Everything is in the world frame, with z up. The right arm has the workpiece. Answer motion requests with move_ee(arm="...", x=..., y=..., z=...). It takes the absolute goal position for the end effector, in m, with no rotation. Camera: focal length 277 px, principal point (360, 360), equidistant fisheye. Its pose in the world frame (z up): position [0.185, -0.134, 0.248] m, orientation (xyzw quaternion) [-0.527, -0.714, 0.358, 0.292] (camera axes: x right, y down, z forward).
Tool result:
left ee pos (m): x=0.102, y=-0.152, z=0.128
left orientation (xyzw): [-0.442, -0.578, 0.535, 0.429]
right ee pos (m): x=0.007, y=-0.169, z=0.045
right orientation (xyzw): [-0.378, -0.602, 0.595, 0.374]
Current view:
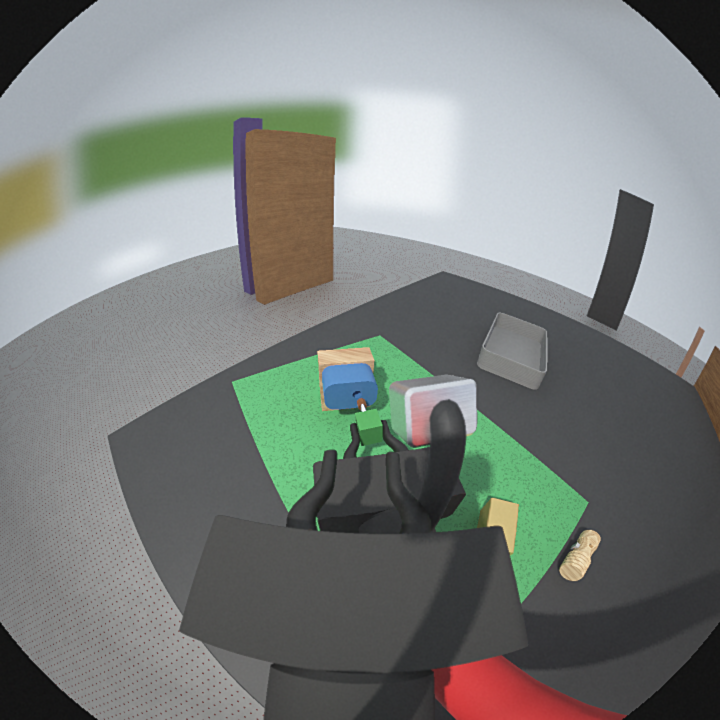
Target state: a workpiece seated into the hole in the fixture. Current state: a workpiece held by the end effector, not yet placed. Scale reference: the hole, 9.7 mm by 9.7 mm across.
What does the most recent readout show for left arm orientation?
[-0.442, -0.578, 0.535, 0.429]
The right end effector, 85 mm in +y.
move_ee(arm="right", x=0.007, y=-0.084, z=0.045)
